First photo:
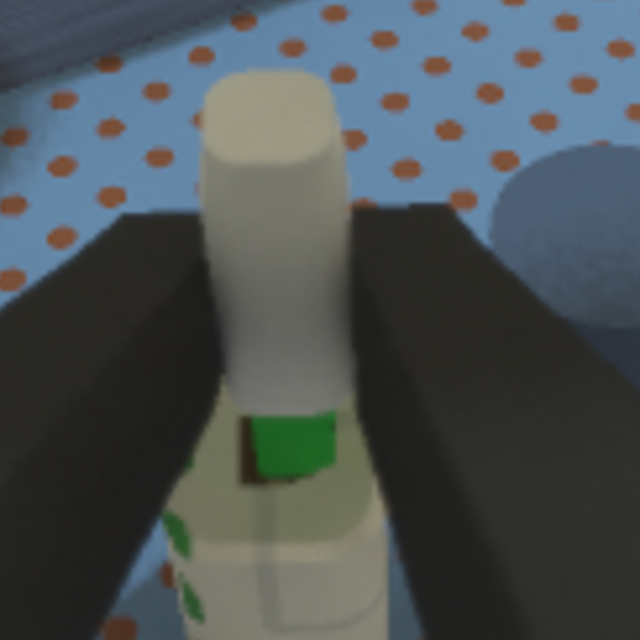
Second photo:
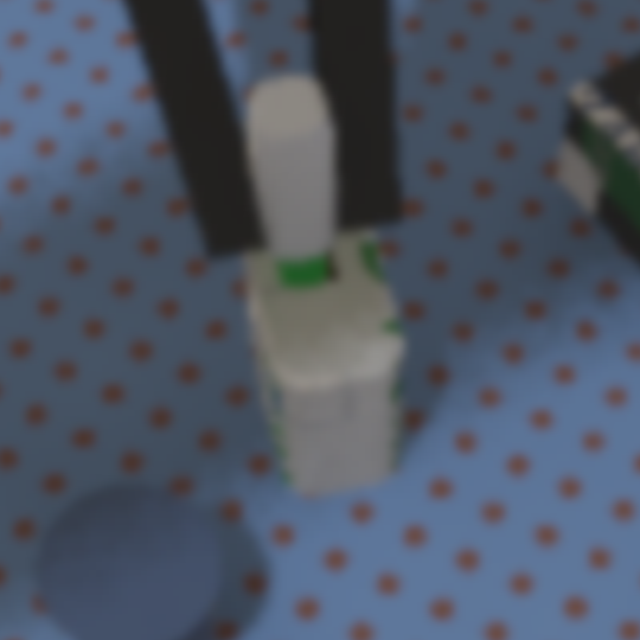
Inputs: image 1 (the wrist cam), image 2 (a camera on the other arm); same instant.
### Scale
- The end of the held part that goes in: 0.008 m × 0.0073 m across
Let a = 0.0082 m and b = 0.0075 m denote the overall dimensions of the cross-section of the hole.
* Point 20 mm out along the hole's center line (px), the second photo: x=307, y=193
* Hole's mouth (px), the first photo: x=277, y=449
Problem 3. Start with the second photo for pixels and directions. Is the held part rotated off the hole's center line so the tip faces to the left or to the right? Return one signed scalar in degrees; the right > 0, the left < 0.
0
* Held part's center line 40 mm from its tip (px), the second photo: x=289, y=121
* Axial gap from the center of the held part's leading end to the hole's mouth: 0.1 mm
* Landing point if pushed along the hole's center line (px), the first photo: x=298, y=443
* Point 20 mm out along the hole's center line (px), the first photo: x=263, y=319
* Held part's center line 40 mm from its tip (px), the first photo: x=271, y=148
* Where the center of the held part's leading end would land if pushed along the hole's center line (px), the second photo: x=300, y=269
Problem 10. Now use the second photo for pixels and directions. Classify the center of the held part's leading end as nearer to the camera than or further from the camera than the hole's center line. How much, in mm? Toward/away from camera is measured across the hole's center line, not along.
Nearer, 1.0 mm
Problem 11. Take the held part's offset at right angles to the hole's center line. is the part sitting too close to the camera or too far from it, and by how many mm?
too close to the camera, 1.0 mm
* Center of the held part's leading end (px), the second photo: x=300, y=269
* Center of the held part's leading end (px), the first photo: x=298, y=442
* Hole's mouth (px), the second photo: x=311, y=263
